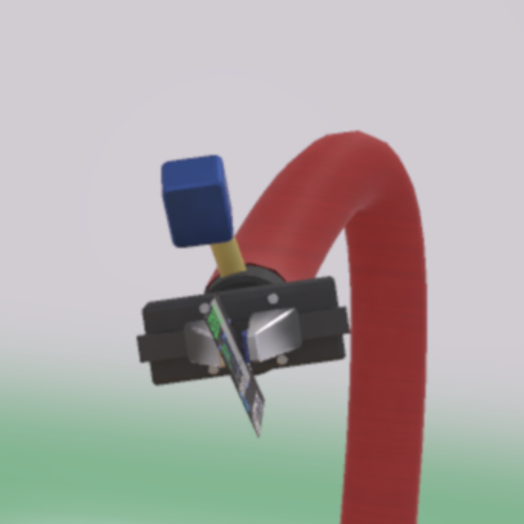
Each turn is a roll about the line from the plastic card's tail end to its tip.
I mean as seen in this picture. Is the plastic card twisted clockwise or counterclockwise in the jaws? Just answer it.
Counterclockwise
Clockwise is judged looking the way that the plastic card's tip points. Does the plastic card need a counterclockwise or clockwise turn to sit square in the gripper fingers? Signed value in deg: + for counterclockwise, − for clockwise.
15.8
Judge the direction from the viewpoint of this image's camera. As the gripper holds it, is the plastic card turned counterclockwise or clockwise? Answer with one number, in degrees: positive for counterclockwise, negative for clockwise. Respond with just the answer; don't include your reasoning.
15.8
